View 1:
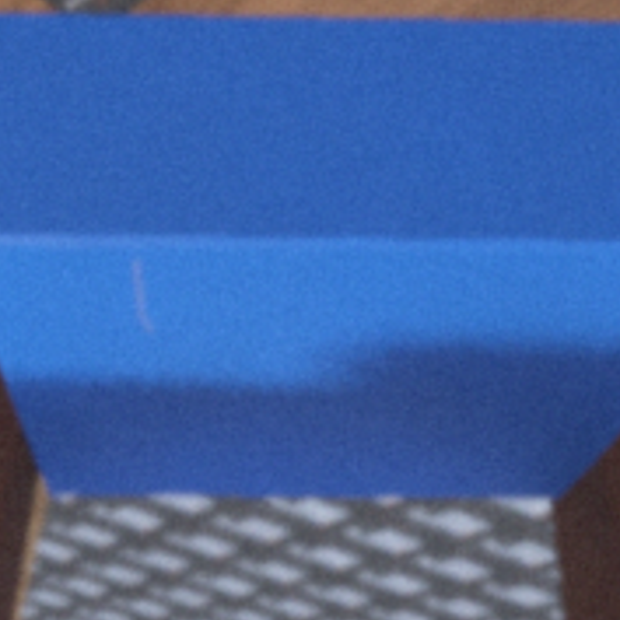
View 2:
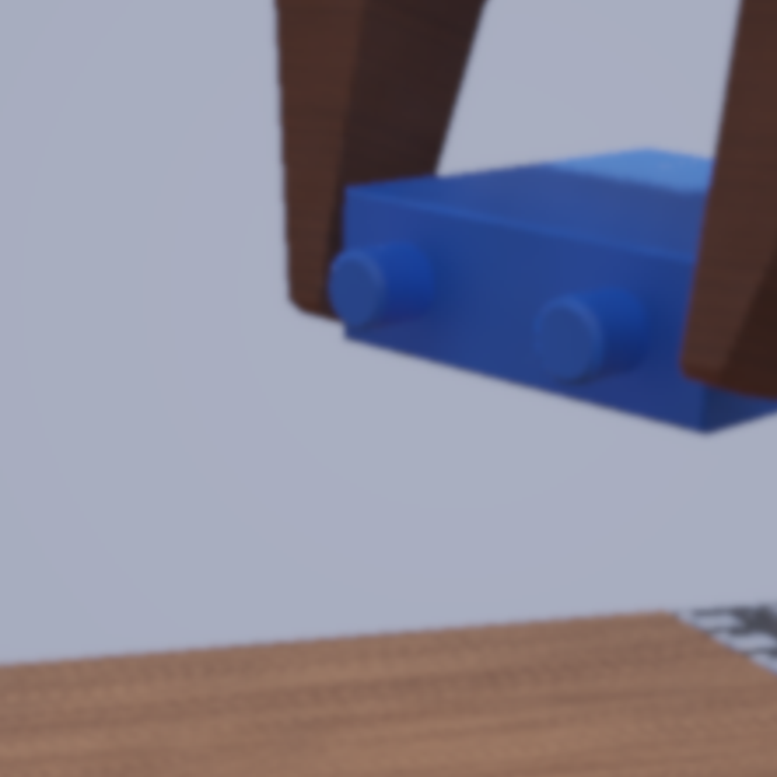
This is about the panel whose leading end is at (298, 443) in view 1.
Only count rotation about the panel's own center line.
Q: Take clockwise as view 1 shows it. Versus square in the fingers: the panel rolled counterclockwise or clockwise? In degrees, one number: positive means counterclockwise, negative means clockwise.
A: 4.1
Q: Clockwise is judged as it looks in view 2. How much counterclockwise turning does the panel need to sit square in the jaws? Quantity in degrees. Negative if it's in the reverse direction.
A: 4.1
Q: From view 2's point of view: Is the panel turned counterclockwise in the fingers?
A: no
